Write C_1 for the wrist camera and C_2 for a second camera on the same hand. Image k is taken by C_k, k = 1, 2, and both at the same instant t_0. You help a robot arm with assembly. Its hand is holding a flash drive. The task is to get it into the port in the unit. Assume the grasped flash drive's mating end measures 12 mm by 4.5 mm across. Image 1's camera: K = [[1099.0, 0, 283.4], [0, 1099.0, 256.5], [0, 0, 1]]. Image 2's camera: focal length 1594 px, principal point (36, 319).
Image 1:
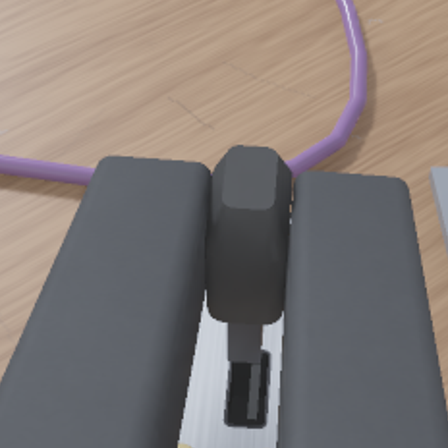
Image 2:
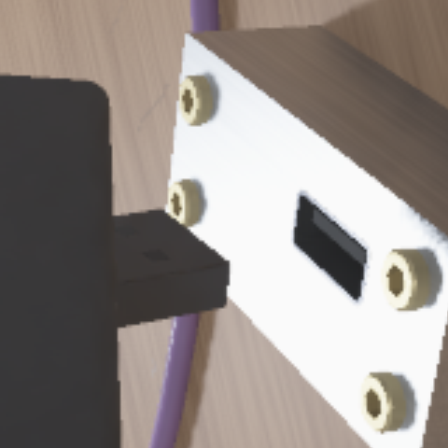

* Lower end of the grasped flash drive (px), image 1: (247, 324)
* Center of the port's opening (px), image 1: (248, 387)
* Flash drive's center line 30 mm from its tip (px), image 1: (250, 190)
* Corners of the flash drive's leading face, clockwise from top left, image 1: (234, 286), (266, 288), (260, 364), (227, 362)
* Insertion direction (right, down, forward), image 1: [-0.05, 0.66, 0.75]
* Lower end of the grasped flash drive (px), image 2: (194, 256)
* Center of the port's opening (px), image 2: (329, 246)
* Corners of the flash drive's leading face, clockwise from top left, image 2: (163, 206), (233, 262), (227, 308), (158, 251)
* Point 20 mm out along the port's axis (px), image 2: (123, 267)
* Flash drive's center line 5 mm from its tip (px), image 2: (145, 265)
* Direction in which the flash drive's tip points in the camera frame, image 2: [0.90, -0.17, 0.41]
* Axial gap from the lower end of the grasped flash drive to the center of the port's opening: 12.4 mm
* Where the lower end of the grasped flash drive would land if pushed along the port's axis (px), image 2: (318, 243)
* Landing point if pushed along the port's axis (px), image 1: (244, 376)
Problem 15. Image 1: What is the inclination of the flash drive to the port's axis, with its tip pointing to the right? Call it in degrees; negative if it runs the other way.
1
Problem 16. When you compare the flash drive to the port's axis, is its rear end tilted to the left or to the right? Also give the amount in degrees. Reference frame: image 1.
Left, 1°
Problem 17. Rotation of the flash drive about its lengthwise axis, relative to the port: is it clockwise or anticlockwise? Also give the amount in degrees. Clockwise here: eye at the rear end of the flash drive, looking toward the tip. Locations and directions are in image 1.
0°
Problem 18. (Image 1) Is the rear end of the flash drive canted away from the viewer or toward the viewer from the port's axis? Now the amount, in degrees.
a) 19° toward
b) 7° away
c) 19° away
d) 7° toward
d
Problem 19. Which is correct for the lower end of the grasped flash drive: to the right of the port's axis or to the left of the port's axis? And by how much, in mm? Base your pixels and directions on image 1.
Left, 0.5 mm
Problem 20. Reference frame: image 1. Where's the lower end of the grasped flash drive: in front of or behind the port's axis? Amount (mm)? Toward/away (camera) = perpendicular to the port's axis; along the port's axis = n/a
Behind, 1.9 mm
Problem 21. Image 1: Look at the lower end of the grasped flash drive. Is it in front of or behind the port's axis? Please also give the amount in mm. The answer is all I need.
Behind, 1.9 mm
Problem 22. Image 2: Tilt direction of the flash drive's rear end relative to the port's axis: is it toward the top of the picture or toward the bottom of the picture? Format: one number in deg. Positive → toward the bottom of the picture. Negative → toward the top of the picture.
4
